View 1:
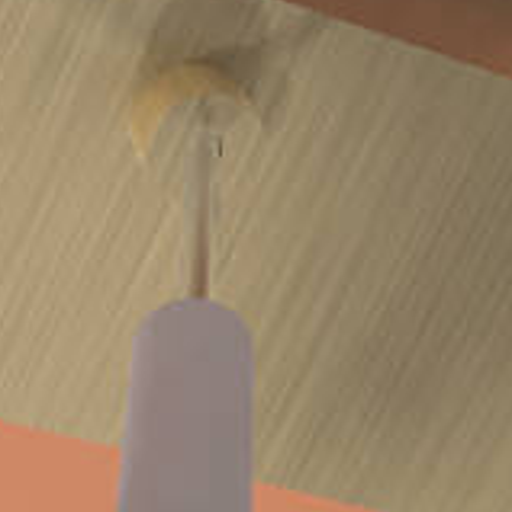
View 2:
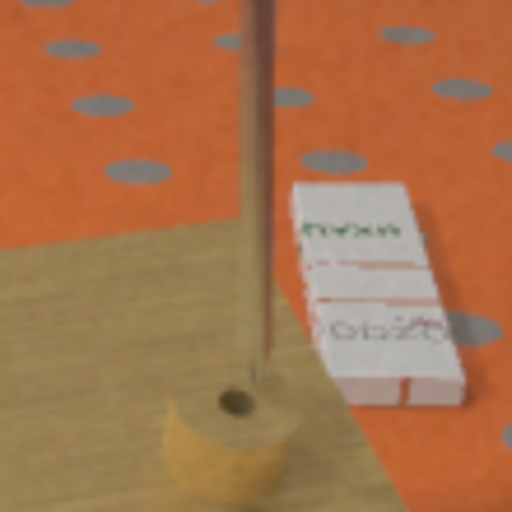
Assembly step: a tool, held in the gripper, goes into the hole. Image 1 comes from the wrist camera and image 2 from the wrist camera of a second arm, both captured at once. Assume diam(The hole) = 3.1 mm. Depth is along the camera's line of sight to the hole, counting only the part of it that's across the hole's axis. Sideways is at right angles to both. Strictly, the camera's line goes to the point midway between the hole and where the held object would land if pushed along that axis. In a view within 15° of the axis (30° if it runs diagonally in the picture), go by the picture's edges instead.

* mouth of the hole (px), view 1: (205, 149)
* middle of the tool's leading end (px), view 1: (205, 126)
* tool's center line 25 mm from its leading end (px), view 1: (197, 275)
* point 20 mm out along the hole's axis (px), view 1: (271, 265)
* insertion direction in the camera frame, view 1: [-0.27, -0.40, 0.88]
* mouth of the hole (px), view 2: (237, 402)
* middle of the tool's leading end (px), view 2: (256, 388)
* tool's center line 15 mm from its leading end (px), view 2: (257, 208)
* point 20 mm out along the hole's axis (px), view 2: (292, 187)
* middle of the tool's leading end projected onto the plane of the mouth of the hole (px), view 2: (255, 390)
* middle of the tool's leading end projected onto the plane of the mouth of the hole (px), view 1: (204, 125)
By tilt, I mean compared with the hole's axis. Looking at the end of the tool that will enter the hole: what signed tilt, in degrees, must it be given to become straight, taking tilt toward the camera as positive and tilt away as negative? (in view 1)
8°
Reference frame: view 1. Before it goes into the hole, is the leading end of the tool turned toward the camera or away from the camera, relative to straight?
away
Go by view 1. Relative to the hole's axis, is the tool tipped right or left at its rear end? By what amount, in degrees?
left, 14 degrees
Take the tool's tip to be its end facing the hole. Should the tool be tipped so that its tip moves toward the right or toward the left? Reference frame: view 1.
Its tip should move toward the left.
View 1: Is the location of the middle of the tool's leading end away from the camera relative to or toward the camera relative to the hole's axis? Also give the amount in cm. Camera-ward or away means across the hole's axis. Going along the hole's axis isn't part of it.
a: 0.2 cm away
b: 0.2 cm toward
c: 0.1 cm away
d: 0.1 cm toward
b
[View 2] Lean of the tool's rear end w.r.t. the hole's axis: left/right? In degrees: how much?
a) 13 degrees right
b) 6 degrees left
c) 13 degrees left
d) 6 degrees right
c
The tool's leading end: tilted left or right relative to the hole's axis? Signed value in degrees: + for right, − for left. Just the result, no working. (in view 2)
13
